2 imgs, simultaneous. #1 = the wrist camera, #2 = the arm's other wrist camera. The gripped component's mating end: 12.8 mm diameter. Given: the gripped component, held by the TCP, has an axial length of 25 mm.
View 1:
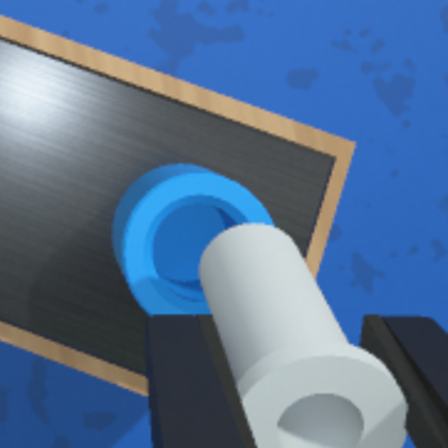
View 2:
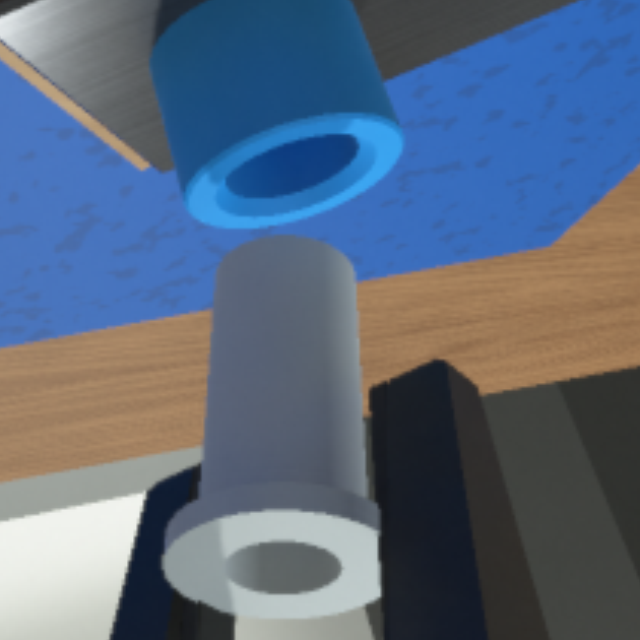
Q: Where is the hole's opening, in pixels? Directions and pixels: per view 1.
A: [201, 254]

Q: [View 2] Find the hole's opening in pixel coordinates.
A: [297, 177]

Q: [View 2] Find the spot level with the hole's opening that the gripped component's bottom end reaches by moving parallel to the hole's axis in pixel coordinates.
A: [260, 198]

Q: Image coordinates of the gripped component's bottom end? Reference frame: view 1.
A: [249, 267]

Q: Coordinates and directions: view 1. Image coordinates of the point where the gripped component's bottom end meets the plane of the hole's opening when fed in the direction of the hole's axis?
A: [234, 255]

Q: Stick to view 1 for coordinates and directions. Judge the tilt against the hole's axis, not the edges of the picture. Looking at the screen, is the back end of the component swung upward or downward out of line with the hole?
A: downward

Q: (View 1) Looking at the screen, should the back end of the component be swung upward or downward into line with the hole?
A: upward

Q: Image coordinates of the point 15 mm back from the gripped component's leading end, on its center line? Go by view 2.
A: [283, 434]

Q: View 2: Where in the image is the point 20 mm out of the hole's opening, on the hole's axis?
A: [365, 388]

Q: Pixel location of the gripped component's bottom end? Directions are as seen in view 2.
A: [285, 280]

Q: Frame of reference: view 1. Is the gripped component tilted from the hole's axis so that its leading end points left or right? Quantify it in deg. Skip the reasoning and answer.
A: 1.2° left

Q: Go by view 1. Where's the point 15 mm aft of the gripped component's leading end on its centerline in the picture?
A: [286, 352]
